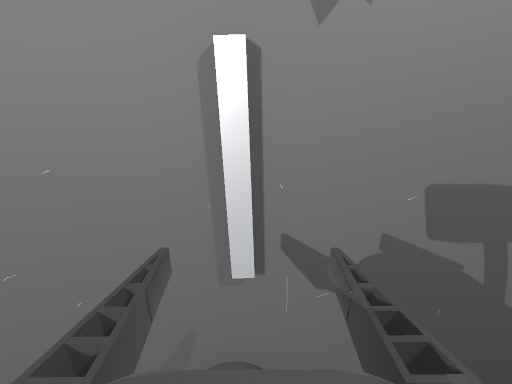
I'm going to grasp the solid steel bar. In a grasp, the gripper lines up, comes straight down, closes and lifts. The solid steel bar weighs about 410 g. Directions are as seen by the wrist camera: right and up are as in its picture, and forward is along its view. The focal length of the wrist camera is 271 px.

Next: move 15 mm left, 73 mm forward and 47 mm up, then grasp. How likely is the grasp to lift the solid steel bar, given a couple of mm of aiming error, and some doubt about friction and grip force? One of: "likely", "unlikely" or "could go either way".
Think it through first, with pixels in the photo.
Open fingertips: (181, 173) and (284, 174)
Their height above the table: 9 mm
Way in: clear.
The fingers overlap it by 5 mm from their tips.
Width at the pads: 20 mm
Once gripped, the pads press on it head-on.
Weight: about 410 g
Center of mass: (238, 175), 1 mm horizontally from the middle of where it's gripped
The pads can hold that.
Answer: likely

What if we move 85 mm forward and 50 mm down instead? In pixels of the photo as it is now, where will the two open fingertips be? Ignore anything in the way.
(203, 296) and (300, 295)

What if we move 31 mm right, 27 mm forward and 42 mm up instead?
(237, 176) and (368, 177)

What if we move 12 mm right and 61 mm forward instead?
(214, 238) and (323, 238)

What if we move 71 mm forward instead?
(200, 236) and (303, 236)
